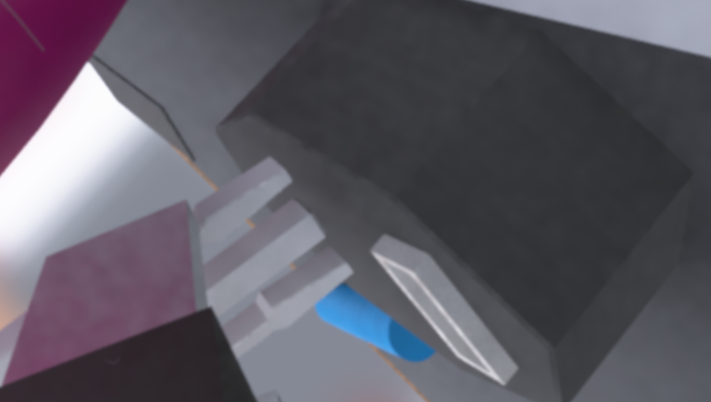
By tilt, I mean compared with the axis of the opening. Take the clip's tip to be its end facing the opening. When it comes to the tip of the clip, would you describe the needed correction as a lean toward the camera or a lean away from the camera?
Away

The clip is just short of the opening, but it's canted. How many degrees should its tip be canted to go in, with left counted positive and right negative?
+11.6°

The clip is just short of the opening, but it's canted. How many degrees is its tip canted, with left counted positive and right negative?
-11.6°

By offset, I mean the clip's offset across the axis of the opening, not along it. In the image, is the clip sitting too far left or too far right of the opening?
Left

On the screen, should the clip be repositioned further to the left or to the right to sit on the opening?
It should be repositioned further to the right.

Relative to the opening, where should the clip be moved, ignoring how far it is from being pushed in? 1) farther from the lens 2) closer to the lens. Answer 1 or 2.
1
